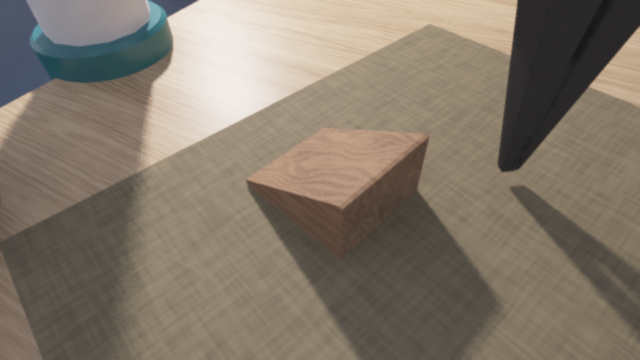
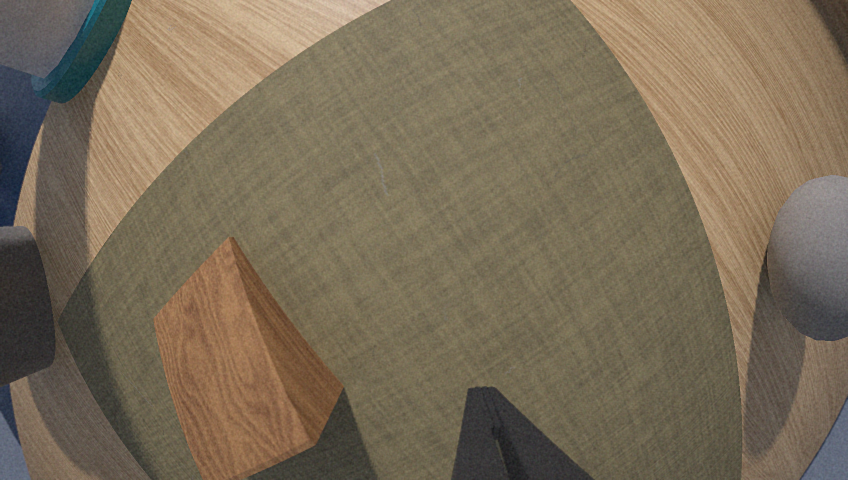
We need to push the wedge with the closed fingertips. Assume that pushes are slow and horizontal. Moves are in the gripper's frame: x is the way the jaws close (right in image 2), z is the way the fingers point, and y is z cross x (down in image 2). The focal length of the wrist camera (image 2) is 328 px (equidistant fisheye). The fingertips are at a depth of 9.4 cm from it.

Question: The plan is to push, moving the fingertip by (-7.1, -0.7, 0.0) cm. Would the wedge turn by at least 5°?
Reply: No

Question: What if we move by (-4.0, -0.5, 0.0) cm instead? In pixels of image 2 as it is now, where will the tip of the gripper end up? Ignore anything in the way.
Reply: (352, 377)

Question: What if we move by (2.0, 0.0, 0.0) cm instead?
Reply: (541, 387)

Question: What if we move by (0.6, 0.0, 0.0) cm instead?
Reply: (500, 391)
